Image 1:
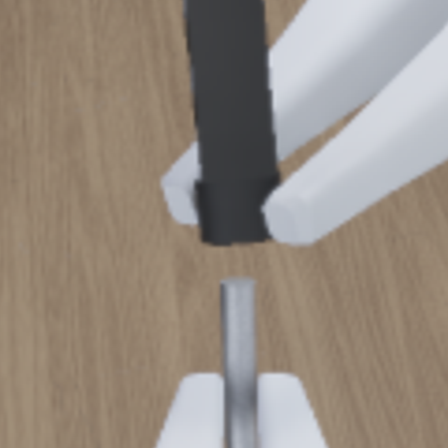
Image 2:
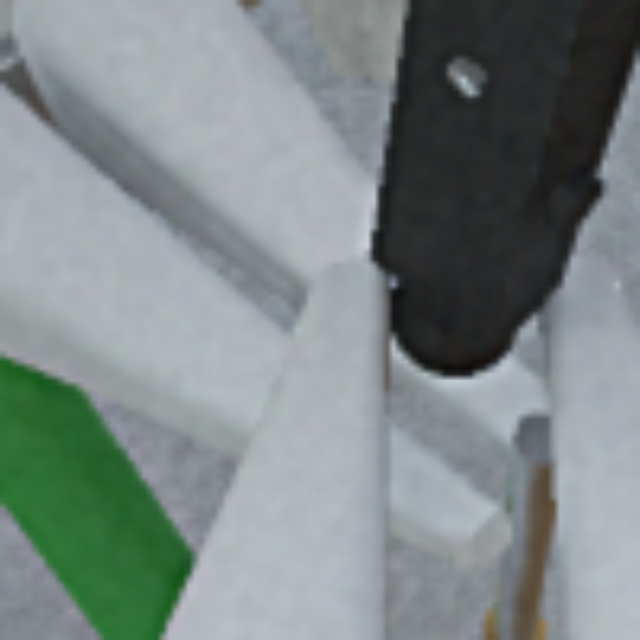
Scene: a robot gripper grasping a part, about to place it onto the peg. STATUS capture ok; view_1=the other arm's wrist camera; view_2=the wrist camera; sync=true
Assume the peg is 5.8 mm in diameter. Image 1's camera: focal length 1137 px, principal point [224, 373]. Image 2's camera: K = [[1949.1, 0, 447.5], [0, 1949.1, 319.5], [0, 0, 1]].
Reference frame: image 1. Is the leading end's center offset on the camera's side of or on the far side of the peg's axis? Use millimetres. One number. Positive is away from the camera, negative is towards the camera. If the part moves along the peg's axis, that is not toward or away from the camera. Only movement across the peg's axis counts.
-12.4

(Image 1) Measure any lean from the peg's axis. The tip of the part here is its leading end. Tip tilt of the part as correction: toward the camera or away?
As correction, the tip should be tilted 4° away from the camera.

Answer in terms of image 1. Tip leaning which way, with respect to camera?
Toward the camera.

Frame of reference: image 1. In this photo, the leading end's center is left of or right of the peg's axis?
right

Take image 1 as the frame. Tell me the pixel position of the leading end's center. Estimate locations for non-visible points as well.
[243, 238]

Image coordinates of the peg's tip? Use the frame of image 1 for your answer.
[237, 281]

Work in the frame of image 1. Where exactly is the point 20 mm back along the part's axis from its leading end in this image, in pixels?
[231, 103]

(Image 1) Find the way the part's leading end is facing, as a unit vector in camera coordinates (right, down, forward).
[0.10, 0.96, 0.25]

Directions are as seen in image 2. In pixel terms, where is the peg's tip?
[541, 437]

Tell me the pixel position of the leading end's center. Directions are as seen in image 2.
[453, 320]

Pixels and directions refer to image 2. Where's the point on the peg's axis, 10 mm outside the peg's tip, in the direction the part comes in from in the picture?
[547, 394]

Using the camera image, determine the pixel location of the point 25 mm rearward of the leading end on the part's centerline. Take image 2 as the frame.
[484, 188]

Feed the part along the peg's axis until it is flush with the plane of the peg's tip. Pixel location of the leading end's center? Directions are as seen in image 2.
[451, 364]

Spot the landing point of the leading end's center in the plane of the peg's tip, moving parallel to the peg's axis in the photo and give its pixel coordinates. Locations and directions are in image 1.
[245, 300]
